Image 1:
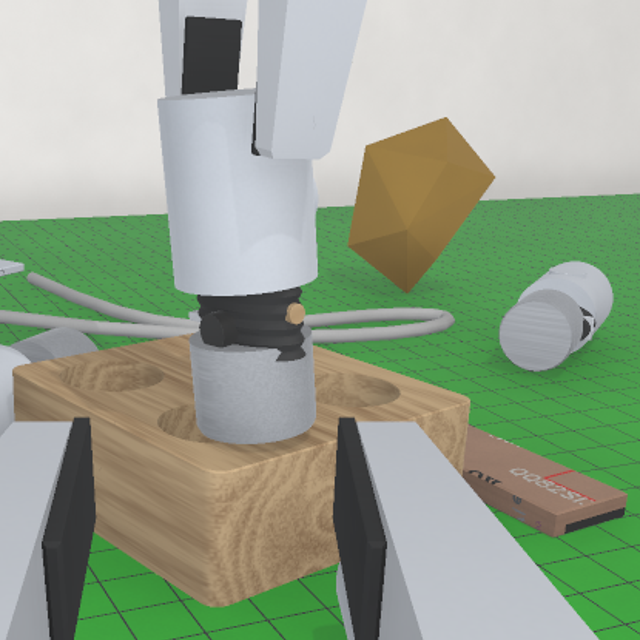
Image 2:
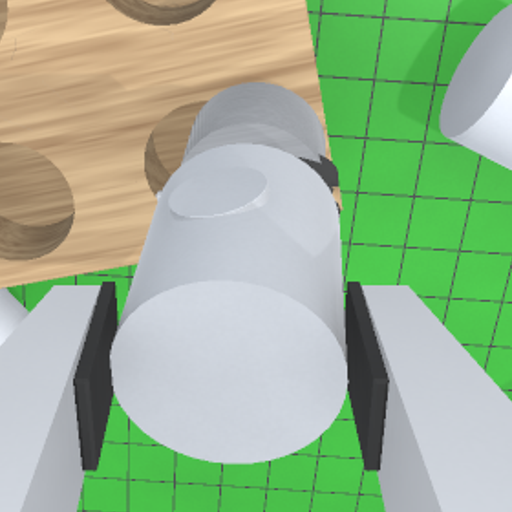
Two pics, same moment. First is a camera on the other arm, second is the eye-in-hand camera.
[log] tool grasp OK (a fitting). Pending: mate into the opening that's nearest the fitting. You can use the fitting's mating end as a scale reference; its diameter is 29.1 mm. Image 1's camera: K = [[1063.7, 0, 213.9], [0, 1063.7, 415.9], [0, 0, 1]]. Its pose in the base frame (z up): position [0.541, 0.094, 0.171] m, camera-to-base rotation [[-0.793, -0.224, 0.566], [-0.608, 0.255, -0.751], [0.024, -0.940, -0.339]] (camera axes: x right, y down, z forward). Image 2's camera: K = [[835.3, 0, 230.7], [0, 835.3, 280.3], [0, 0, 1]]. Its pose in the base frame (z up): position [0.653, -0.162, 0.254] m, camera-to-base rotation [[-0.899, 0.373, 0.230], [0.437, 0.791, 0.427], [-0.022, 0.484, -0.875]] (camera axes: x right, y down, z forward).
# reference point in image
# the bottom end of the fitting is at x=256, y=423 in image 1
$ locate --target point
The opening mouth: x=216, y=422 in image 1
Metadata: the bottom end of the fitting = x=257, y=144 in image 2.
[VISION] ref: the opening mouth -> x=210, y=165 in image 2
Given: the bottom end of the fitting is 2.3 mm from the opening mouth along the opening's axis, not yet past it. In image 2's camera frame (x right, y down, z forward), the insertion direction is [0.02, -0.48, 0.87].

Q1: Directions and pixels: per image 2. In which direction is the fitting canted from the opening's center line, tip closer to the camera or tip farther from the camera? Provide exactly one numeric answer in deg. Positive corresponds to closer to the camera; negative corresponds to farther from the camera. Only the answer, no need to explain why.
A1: +5
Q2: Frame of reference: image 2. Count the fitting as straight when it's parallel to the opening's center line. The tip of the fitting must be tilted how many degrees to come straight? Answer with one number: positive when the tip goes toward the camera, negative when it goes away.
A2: -5°
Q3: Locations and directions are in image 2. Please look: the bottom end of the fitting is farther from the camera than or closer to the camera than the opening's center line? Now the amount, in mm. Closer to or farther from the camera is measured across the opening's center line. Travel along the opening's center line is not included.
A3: Closer, 6.3 mm
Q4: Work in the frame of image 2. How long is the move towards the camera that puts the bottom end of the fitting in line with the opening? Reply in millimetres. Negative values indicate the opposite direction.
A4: -6.3
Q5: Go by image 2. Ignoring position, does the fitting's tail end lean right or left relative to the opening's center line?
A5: Left
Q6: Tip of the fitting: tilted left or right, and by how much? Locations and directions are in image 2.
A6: Right by 3°
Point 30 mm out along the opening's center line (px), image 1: x=219, y=304
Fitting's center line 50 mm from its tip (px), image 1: x=241, y=216
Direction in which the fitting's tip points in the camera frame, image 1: [0.08, 0.94, 0.33]
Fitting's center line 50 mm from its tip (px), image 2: x=241, y=272
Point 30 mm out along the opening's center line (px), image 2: x=203, y=222
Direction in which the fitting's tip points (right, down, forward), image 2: [0.08, -0.56, 0.83]
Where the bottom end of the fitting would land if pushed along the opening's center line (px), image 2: x=257, y=140
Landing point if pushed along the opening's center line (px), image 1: x=256, y=432
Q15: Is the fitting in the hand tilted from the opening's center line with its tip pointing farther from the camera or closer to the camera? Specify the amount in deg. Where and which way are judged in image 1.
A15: Closer, 1°
